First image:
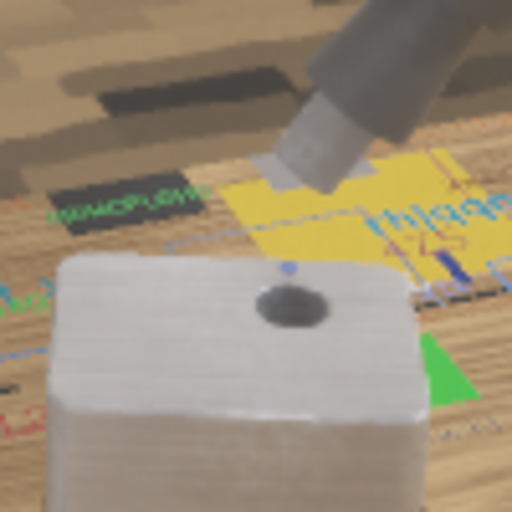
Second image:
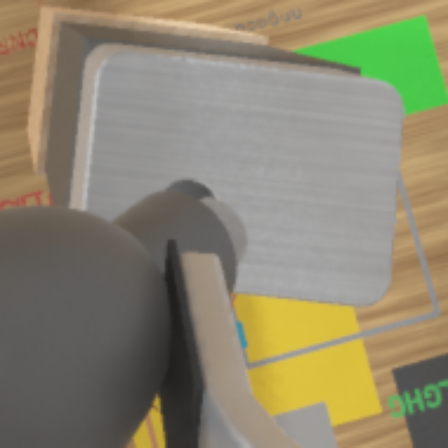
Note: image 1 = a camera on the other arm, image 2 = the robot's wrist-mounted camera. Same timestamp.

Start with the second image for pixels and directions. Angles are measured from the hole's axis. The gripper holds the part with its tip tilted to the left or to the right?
The tip is tilted to the right.

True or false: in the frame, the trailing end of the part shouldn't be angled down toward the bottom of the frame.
True

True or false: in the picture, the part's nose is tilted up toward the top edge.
True

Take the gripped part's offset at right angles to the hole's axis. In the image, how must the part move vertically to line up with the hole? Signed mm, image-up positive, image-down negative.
-1.5 mm

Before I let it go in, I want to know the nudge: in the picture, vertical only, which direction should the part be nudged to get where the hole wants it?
Down
